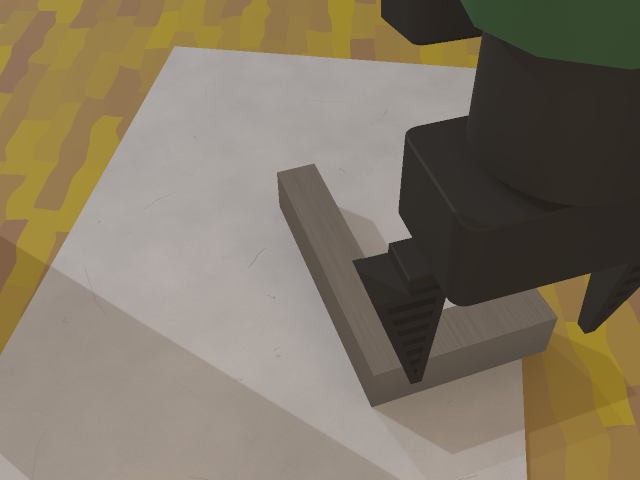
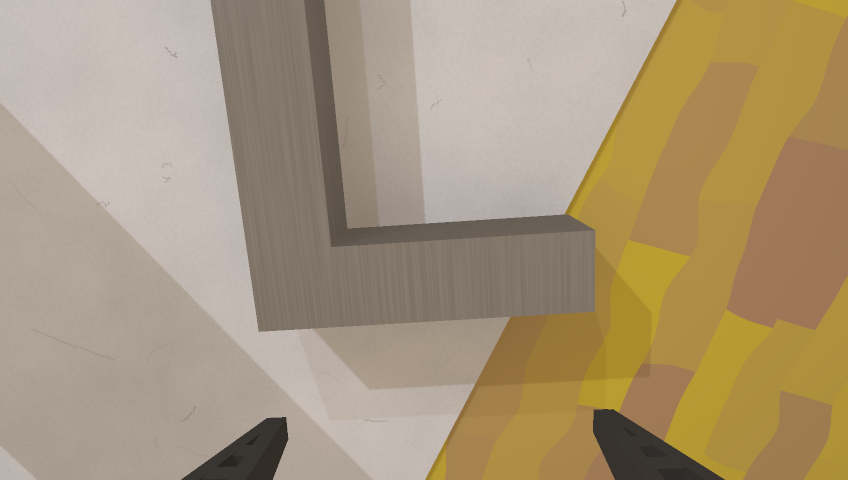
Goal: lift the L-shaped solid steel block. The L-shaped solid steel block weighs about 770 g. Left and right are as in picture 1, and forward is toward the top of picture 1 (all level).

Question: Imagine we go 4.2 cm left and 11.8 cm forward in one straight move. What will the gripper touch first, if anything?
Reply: Nothing
